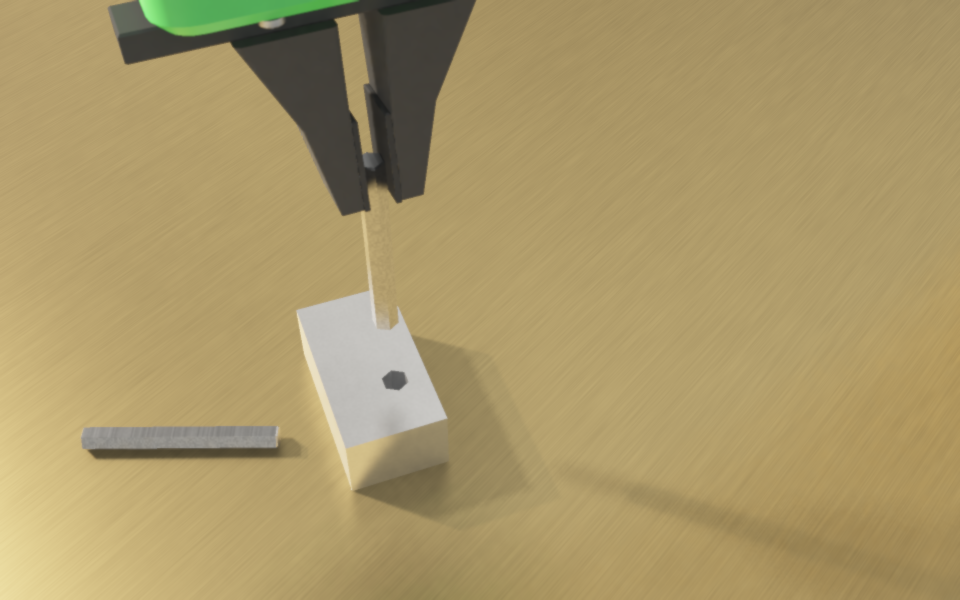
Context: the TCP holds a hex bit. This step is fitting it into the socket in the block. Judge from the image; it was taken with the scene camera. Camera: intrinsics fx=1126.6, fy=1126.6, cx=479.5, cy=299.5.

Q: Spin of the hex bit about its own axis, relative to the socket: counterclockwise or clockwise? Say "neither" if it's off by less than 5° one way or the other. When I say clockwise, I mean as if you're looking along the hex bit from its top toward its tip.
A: neither

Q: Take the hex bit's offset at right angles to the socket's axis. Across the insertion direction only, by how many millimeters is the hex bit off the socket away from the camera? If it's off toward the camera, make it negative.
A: +2 mm

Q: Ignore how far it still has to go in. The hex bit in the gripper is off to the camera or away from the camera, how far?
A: Away from the camera, 2 mm.

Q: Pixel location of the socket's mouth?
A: (395, 380)

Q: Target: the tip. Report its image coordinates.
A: (385, 322)

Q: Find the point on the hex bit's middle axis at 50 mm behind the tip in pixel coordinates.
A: (370, 167)

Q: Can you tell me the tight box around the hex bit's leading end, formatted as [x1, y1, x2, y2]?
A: [373, 313, 398, 331]

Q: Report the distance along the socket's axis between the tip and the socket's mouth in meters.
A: 0.020 m

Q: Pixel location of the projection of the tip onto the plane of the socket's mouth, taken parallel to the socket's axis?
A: (390, 374)

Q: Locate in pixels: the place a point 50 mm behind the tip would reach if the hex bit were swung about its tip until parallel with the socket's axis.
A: (370, 167)
